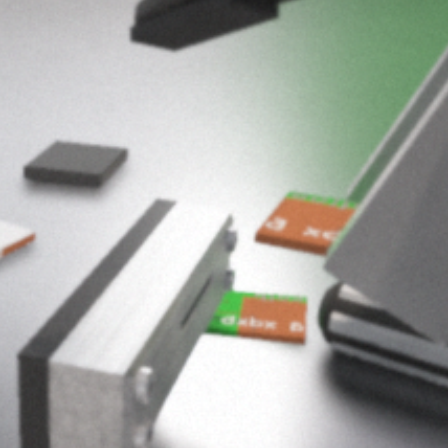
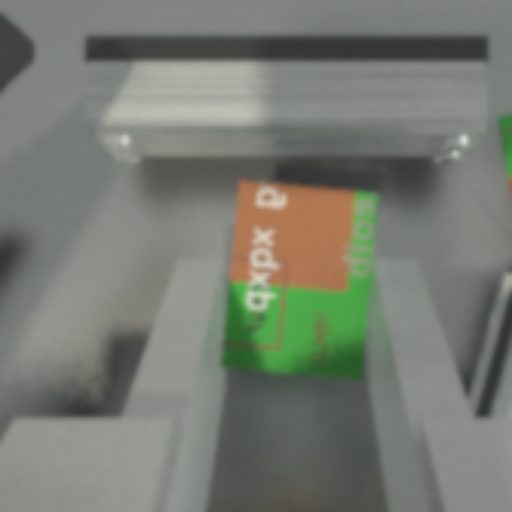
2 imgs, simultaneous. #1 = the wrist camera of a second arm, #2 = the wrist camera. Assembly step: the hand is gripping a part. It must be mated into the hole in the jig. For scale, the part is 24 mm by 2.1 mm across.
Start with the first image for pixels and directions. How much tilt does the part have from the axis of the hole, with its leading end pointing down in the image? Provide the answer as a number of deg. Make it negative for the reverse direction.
-2.7
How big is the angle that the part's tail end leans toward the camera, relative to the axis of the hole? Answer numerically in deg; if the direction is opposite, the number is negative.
4.7
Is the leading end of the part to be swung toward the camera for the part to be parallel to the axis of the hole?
yes
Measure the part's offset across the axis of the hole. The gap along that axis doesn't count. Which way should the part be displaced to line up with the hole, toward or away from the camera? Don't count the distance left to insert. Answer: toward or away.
away
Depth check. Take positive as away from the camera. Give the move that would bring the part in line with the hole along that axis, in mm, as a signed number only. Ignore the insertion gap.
+10
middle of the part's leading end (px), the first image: (271, 215)
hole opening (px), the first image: (198, 302)
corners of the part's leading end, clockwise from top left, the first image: (288, 190), (287, 200), (252, 243), (253, 232)
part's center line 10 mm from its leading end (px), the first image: (324, 224)
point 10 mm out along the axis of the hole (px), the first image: (246, 310)
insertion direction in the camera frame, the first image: [-0.96, -0.13, 0.25]
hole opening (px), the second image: (313, 143)
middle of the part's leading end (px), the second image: (309, 188)
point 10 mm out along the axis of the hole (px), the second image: (313, 193)
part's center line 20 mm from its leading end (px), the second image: (298, 303)
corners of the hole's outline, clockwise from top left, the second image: (250, 141), (375, 141), (374, 144), (250, 144)
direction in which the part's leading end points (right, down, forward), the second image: [0.09, -0.99, 0.13]
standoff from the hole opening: 14 mm
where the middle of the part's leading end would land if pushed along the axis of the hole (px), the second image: (308, 112)
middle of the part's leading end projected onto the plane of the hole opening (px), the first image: (201, 205)
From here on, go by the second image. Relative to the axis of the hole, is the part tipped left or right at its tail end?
left
